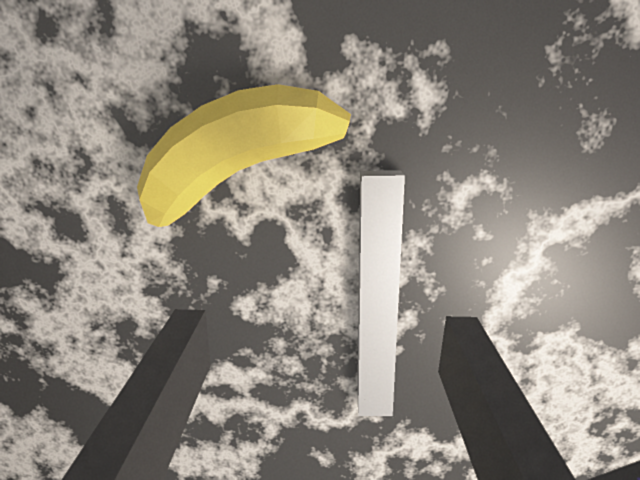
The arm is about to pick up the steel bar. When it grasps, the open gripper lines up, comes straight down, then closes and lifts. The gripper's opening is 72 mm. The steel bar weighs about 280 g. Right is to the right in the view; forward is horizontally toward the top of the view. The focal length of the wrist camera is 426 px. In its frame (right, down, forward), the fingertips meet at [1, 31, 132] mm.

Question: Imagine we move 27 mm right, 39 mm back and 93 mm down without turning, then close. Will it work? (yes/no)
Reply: yes

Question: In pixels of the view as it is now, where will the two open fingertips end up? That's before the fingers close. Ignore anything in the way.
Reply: [310, 299] and [442, 303]

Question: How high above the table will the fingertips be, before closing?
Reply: 8 mm

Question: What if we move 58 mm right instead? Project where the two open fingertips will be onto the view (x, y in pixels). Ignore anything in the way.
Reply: [394, 339] and [630, 345]

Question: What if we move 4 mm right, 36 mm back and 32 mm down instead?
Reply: [247, 366] and [423, 371]

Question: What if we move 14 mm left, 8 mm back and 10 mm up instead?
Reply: [155, 377] and [398, 384]

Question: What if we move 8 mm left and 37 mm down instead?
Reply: [213, 282] and [397, 286]

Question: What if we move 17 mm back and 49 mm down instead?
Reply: [242, 306] and [409, 310]

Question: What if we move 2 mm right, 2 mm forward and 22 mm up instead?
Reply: [191, 379] and [468, 387]

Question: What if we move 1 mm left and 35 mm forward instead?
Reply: [195, 229] and [452, 235]
